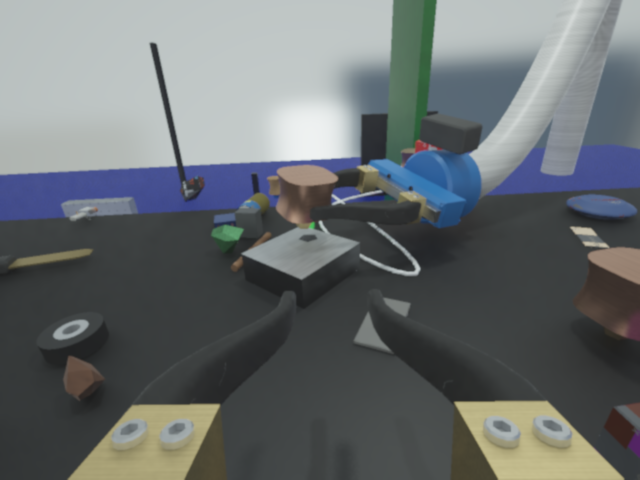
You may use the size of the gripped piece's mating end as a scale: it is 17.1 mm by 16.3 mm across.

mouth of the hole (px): [308, 237]
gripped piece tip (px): [303, 226]
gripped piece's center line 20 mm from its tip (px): [304, 206]
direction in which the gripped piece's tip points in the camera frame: [-0.09, 0.86, 0.51]
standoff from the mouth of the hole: 10.3 mm
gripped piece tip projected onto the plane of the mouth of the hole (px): [304, 236]
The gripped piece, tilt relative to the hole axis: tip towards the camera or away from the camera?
away
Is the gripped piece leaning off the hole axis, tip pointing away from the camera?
yes
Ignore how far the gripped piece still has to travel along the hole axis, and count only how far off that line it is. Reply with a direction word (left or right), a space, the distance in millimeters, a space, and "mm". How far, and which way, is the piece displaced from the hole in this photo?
left 4.0 mm
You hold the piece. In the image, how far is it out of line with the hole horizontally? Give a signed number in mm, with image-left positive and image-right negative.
+4.0 mm
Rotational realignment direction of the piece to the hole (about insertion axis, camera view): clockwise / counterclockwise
counterclockwise
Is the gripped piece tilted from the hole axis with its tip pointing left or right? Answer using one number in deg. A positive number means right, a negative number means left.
-7
